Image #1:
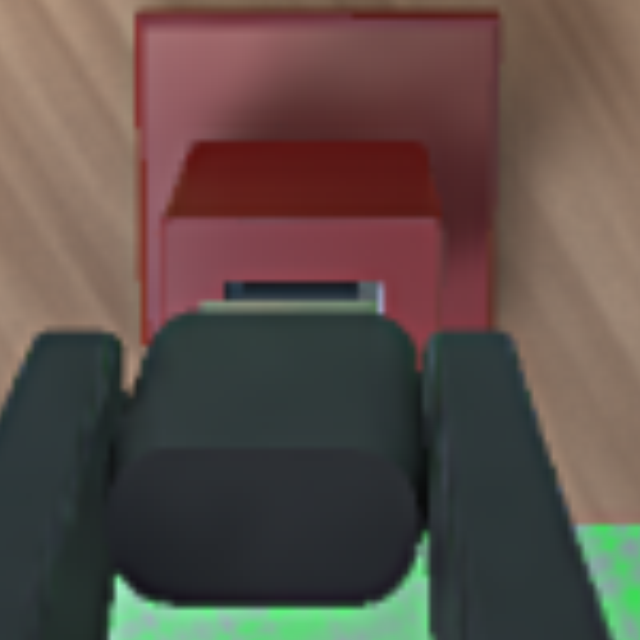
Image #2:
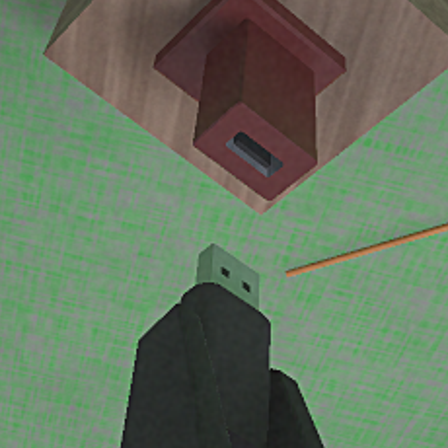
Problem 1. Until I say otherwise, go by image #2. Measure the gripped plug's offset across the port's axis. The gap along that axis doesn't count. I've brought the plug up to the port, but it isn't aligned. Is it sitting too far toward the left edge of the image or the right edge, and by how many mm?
The left edge, 3.5 mm

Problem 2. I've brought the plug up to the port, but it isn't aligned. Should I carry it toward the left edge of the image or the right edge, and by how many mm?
The right edge, 3.5 mm

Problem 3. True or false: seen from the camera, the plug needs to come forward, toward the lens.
True
